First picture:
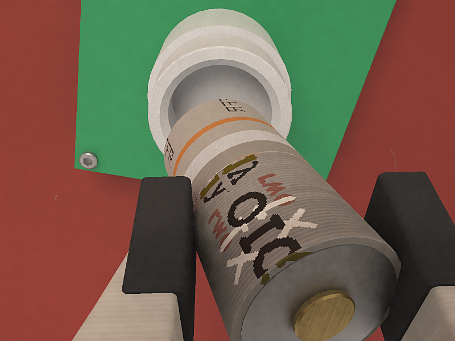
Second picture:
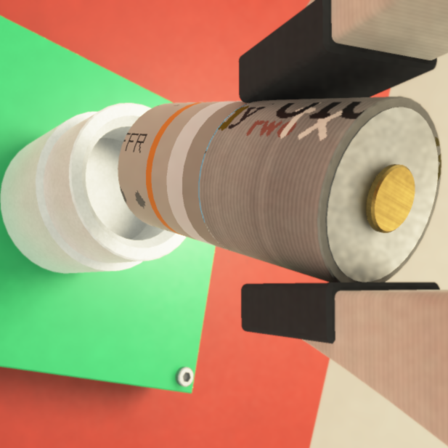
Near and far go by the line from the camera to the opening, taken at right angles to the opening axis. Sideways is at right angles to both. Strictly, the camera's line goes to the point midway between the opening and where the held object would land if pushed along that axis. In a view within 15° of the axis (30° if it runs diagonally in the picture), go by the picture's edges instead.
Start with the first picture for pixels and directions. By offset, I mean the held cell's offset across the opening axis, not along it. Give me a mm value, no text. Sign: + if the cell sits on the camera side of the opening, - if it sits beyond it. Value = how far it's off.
-2

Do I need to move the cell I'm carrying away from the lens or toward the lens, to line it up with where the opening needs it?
I need to move it toward the lens.

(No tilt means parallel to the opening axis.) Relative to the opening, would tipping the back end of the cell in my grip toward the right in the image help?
No
